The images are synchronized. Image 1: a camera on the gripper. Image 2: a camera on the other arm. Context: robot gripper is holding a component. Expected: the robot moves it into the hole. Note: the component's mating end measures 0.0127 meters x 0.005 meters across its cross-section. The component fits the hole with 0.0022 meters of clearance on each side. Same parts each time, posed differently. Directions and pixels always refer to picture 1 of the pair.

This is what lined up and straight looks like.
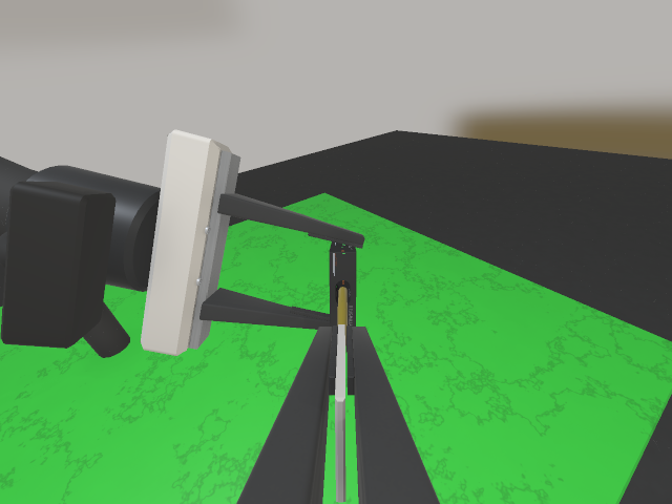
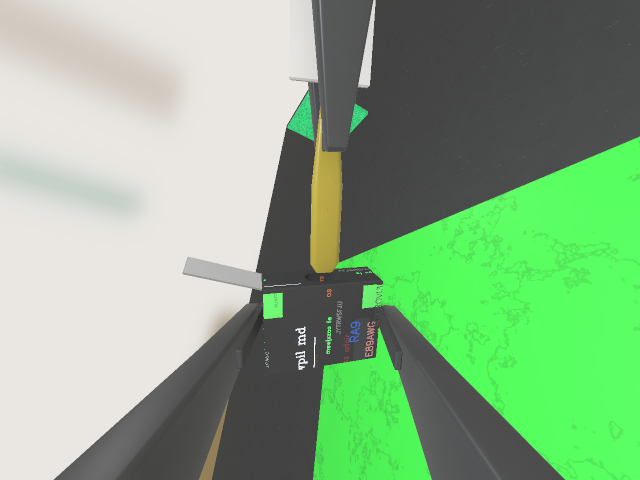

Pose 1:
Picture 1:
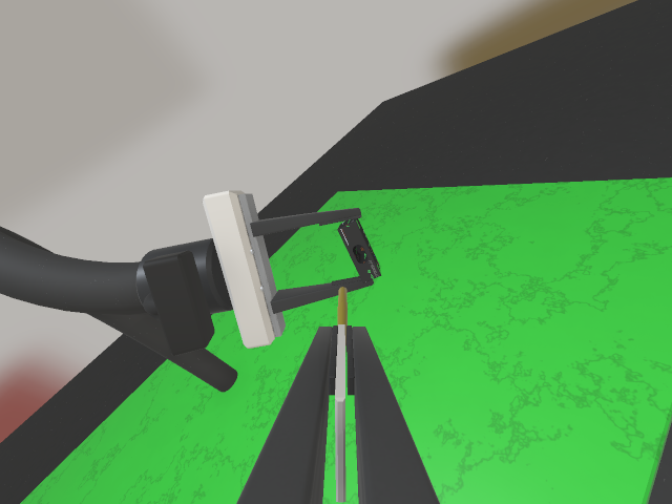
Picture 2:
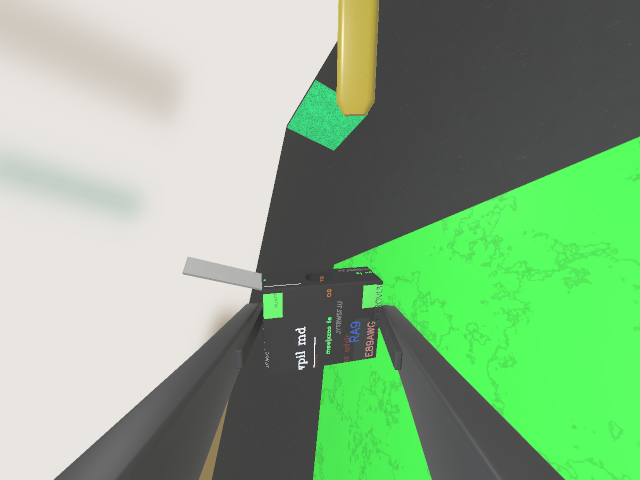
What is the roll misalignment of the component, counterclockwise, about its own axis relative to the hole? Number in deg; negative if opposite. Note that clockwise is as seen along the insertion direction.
-25
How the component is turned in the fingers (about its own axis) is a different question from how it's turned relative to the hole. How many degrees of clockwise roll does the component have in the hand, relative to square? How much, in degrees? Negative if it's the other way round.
0
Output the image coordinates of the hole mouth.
[360, 254]
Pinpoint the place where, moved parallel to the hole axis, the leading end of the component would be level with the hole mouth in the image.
[347, 266]
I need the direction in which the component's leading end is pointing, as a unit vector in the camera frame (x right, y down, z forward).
[0.00, -0.20, 0.98]

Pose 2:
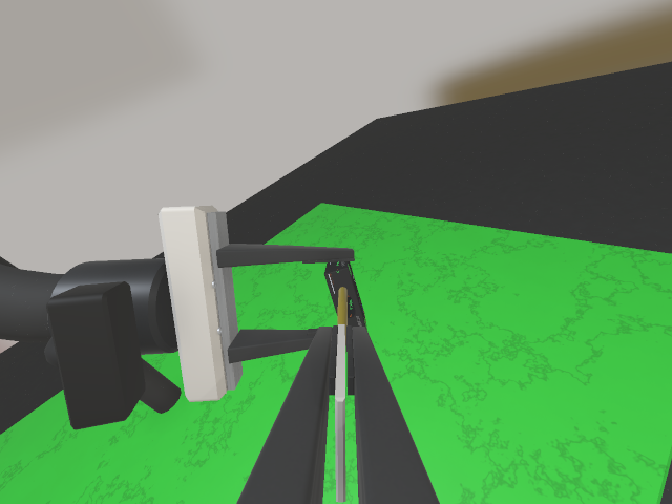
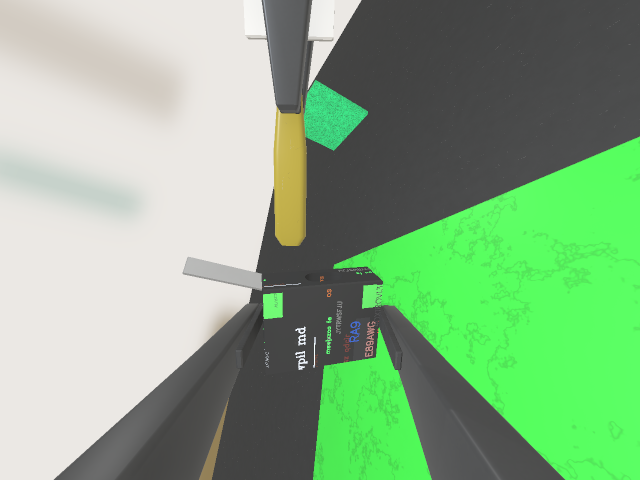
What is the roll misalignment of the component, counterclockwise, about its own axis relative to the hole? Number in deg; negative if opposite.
-16
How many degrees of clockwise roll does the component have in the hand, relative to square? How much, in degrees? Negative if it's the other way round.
0
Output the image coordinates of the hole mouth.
[347, 306]
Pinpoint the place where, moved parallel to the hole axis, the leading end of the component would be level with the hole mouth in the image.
[343, 287]
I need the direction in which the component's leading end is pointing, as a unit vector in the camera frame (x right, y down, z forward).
[0.00, -0.20, 0.98]

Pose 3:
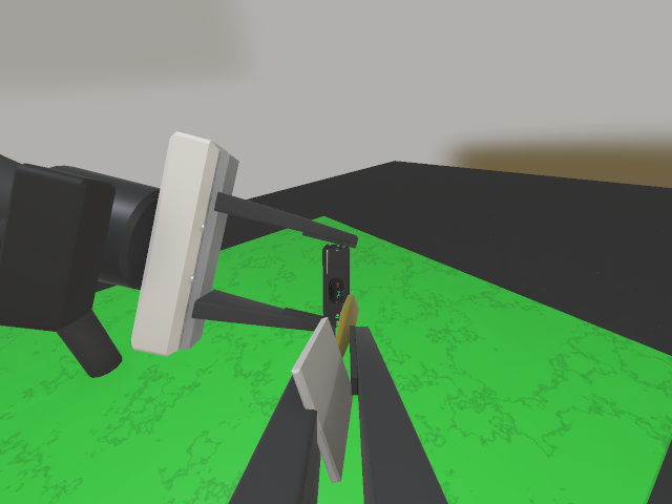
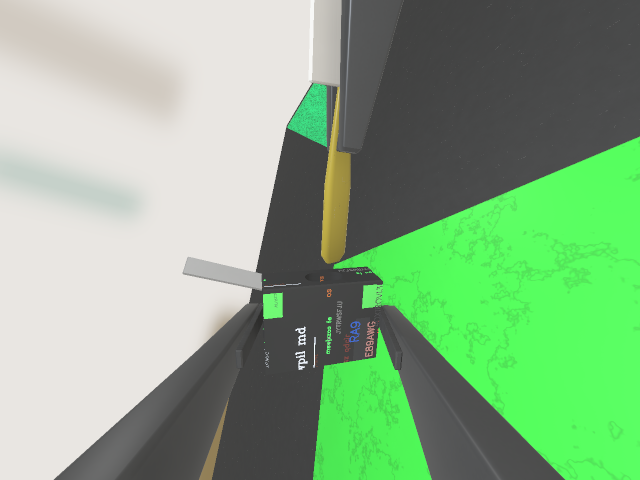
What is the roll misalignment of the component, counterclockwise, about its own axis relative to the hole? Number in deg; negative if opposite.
19
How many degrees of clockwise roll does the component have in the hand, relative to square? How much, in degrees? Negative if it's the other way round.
-19
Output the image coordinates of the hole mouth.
[336, 290]
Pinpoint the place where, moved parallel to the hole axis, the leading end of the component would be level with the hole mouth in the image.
[353, 301]
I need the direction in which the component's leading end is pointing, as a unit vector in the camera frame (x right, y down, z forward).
[0.11, -0.10, 0.99]

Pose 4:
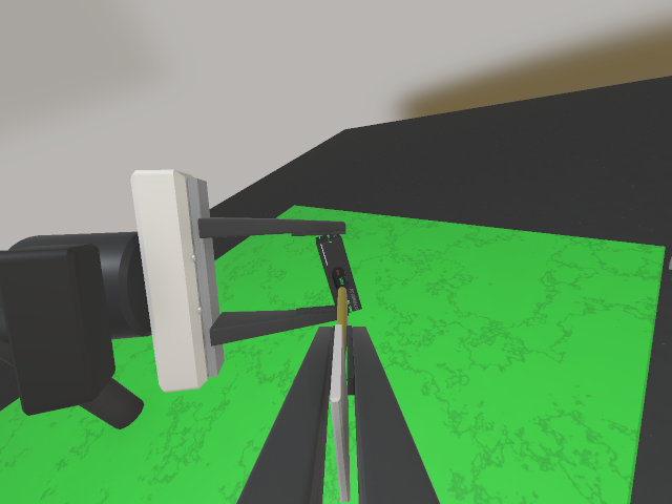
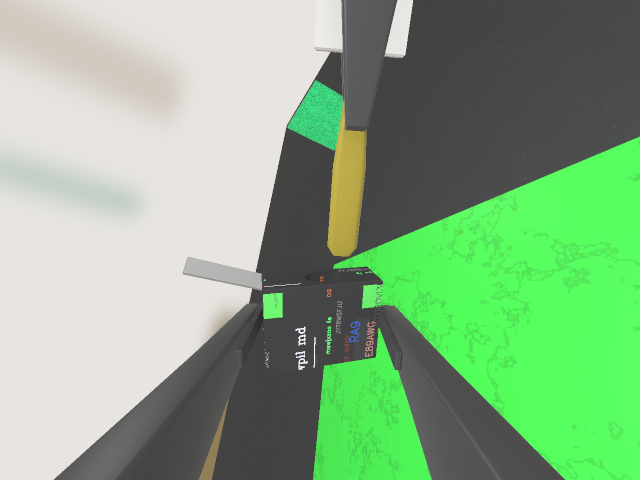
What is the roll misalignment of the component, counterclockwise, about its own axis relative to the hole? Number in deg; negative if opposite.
-11
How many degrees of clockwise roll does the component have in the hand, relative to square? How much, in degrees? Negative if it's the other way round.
-4
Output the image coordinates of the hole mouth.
[340, 279]
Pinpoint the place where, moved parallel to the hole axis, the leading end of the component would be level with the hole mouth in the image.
[341, 289]
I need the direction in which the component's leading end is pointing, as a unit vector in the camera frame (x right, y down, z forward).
[0.00, -0.20, 0.98]
